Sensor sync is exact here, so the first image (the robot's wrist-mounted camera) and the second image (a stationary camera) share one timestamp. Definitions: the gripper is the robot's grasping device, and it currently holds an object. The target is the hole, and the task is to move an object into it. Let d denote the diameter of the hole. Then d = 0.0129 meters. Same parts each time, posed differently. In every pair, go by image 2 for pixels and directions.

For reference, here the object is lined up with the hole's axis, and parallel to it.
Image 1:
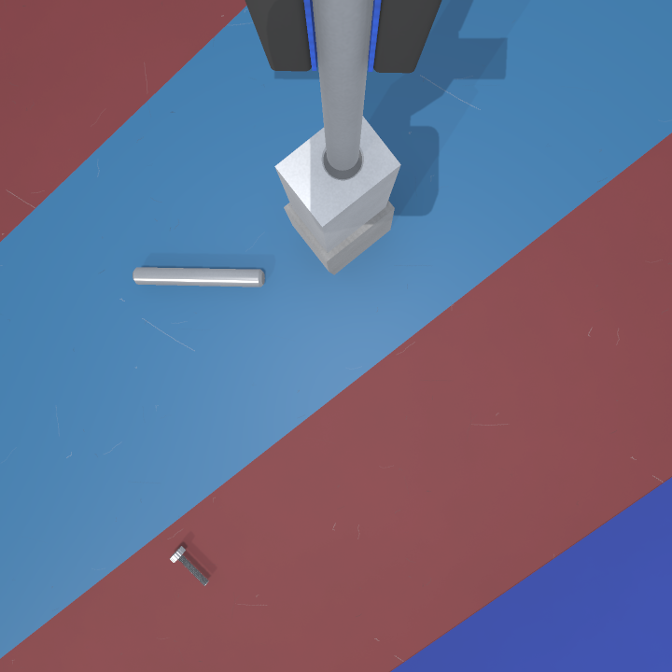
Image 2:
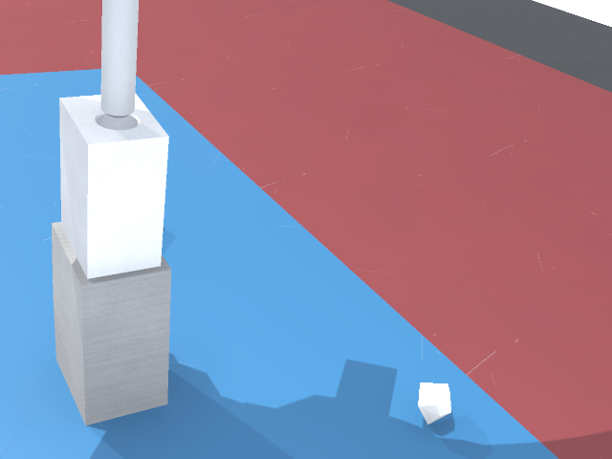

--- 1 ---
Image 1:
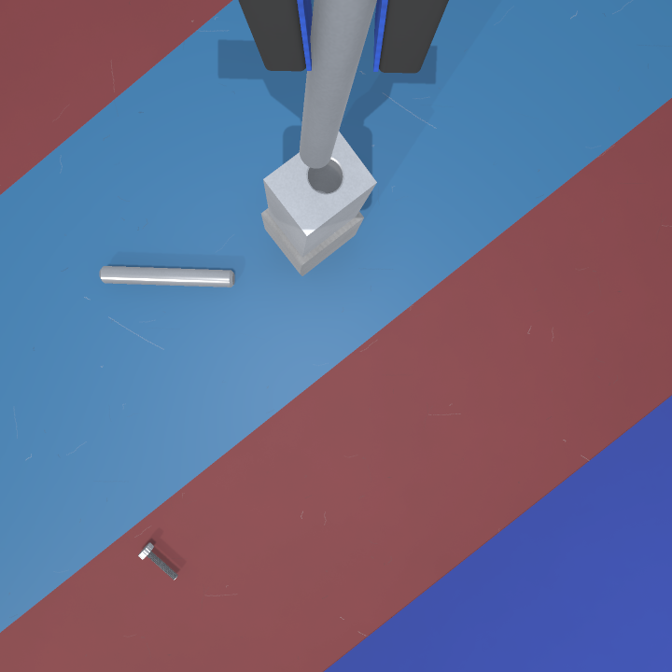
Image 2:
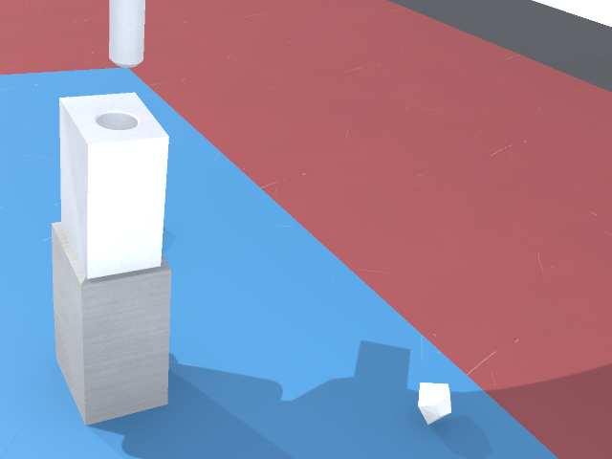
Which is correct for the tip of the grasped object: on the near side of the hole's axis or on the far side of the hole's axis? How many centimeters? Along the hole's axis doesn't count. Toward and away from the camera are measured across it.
0.4 cm to the far side
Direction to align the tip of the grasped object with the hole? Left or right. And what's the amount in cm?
0.2 cm left
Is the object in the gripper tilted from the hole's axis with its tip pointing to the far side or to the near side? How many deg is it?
1° to the far side
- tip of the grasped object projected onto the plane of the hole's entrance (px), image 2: (124, 114)
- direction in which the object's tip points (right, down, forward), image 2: [-0.14, 0.82, 0.55]

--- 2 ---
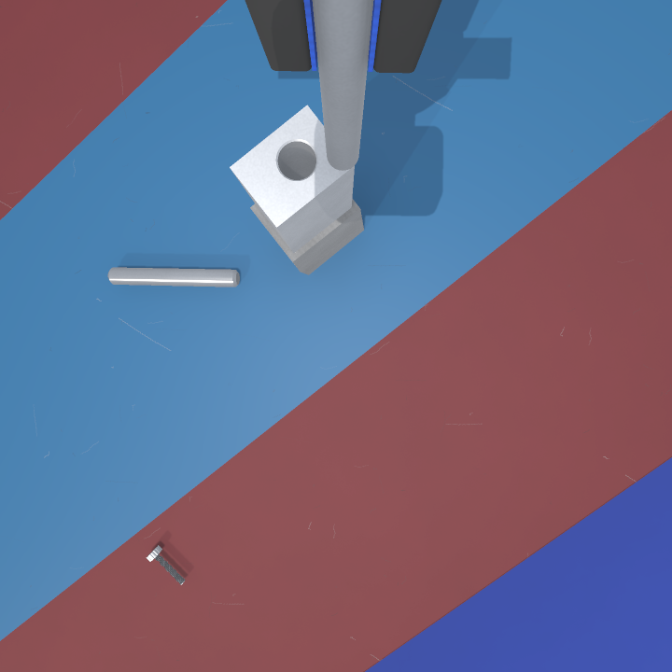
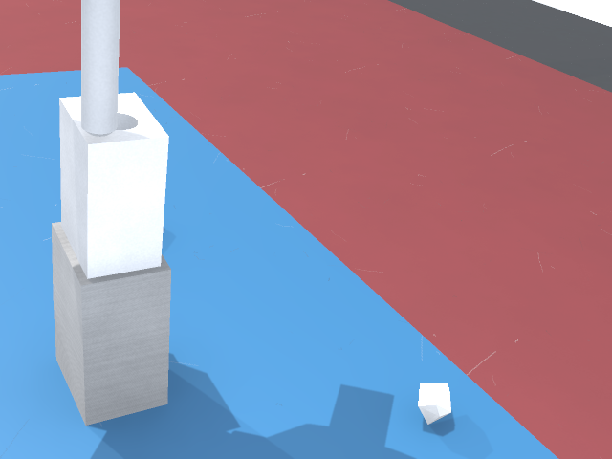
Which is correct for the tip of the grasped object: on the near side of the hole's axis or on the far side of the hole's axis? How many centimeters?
1.4 cm to the near side
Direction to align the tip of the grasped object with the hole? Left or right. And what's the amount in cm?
0.5 cm right
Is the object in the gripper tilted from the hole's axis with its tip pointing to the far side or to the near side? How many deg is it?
0°
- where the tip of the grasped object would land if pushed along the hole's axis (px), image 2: (98, 140)
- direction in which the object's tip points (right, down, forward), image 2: [-0.15, 0.83, 0.54]
